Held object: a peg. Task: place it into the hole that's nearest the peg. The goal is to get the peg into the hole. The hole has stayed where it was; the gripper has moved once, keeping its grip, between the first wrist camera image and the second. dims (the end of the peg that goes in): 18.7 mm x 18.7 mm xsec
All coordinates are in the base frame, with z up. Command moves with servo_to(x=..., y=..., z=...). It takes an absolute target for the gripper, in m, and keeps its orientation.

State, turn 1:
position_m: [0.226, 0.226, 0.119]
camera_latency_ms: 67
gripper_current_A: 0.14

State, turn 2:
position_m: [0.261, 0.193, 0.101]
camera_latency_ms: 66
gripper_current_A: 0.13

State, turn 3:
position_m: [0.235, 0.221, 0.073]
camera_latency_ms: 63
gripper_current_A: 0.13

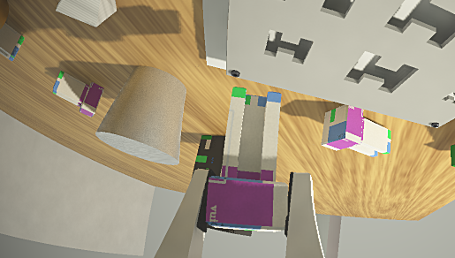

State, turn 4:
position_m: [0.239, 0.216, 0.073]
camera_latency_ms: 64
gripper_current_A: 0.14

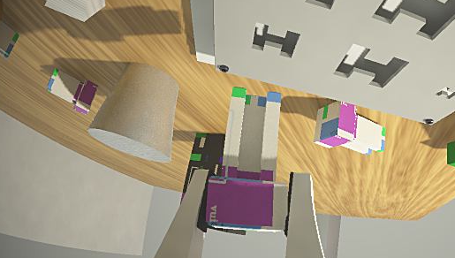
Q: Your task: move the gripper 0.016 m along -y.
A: servo_to(x=0.239, y=0.200, z=0.073)

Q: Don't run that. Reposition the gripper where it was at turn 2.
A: servo_to(x=0.261, y=0.193, z=0.101)
